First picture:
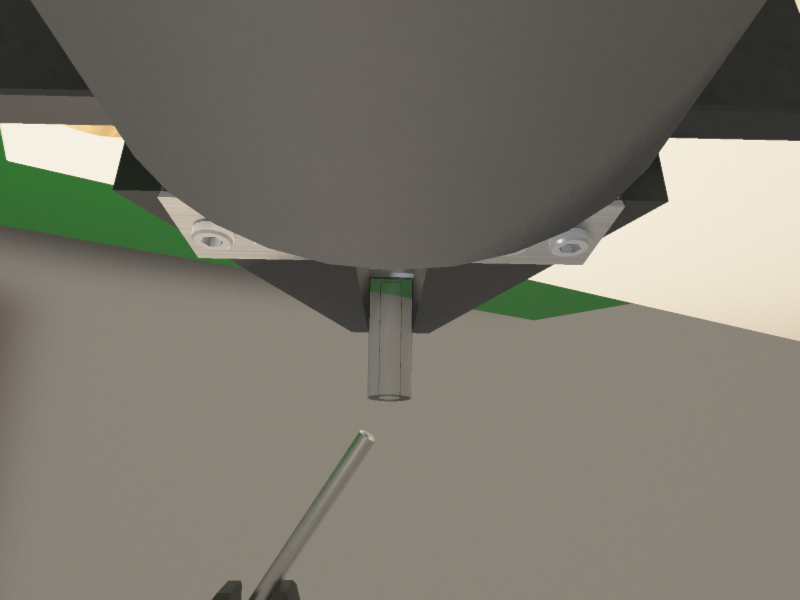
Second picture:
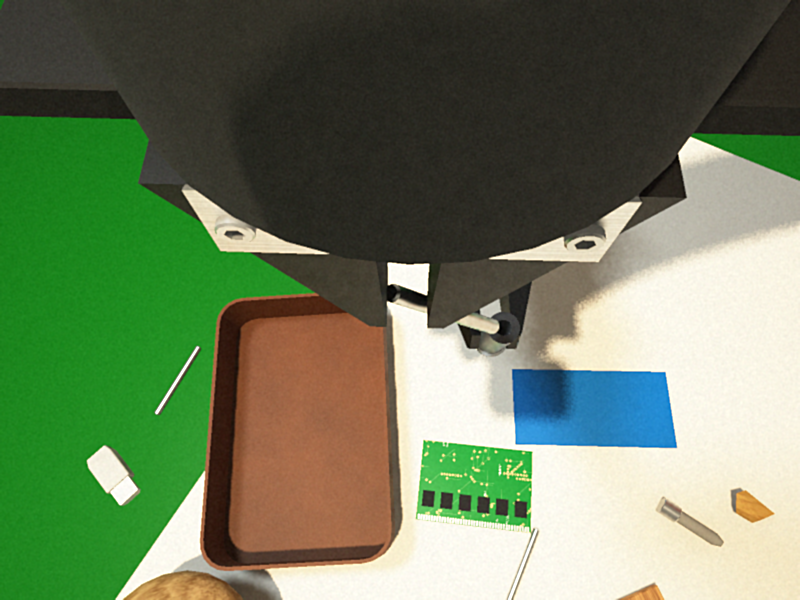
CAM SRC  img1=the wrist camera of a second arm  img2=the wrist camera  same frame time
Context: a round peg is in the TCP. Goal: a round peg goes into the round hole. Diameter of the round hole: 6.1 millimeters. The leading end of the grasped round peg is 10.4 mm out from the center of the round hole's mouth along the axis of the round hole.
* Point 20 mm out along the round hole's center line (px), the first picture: (388, 470)
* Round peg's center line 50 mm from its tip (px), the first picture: (268, 586)
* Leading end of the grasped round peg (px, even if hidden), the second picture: (493, 326)
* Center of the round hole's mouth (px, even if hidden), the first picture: (389, 397)
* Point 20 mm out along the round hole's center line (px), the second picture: (513, 319)
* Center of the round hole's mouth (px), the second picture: (503, 327)
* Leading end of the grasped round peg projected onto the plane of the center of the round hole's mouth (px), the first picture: (369, 396)
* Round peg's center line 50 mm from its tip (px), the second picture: (419, 302)

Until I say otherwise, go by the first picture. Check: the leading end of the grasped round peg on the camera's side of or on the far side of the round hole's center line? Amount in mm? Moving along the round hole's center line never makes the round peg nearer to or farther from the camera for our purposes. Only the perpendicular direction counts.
Far side, 1.3 mm

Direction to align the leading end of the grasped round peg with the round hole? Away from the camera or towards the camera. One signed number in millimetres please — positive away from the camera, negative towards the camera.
-1.3

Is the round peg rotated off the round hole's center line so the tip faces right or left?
Right

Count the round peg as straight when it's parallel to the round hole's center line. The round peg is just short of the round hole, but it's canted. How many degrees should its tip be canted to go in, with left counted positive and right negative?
+33°
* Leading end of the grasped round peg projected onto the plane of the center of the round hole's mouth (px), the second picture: (488, 330)
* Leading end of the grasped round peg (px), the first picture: (368, 434)

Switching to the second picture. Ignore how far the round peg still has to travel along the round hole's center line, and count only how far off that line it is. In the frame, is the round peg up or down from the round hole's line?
It's down from the line in the frame.
